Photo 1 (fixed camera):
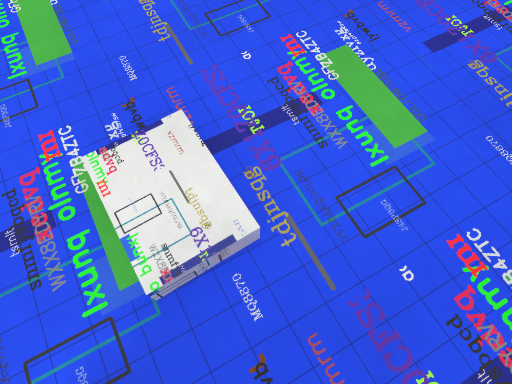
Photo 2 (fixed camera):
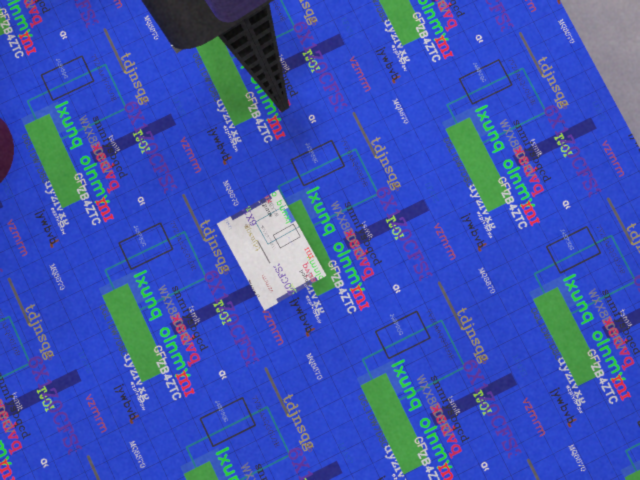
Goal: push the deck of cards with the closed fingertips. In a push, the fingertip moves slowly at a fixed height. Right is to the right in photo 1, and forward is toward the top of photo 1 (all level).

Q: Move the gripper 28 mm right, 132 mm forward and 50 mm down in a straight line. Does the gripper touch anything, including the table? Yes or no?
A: Yes
